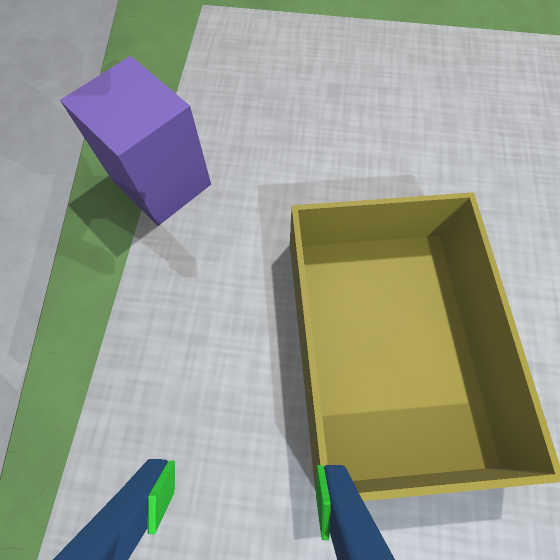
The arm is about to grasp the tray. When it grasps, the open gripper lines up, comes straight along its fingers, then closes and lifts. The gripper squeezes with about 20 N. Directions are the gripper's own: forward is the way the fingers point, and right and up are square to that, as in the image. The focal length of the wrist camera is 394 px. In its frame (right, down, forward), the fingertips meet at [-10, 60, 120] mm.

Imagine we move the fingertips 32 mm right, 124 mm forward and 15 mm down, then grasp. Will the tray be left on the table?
No.

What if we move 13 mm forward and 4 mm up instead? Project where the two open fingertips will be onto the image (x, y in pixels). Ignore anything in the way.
[186, 442] and [313, 446]

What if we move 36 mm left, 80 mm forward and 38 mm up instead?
[149, 313] and [234, 315]
